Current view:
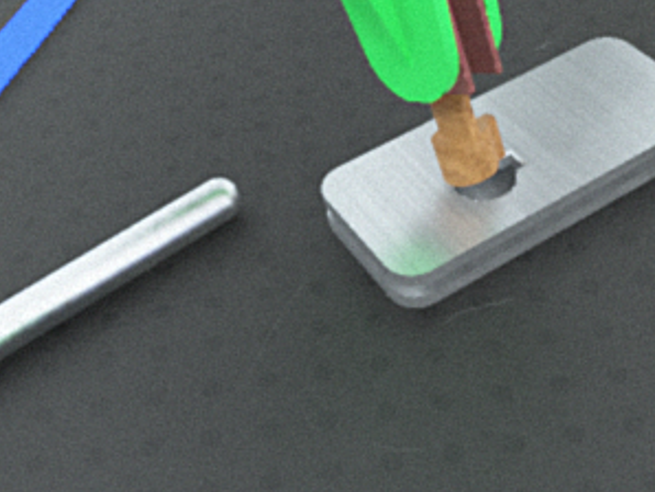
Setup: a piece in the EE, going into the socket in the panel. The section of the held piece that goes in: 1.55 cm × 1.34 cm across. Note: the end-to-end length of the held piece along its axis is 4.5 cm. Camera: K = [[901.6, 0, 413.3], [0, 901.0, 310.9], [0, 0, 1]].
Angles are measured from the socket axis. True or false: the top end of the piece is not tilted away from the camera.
False
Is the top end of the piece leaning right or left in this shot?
Left.
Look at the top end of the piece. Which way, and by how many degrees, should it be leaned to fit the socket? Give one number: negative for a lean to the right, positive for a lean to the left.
-13°
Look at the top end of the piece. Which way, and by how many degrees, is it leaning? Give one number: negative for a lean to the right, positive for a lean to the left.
+13°
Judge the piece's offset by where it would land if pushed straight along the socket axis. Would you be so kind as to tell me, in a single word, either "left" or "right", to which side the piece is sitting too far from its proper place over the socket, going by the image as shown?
left
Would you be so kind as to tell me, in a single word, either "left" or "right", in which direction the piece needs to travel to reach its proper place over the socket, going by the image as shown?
right
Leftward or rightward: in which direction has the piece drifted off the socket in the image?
Leftward
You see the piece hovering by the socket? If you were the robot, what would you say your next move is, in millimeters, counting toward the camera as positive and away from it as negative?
-1.8 mm
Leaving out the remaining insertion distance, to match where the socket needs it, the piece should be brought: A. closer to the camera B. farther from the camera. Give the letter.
B
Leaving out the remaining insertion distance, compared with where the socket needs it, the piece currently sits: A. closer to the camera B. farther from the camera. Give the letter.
A
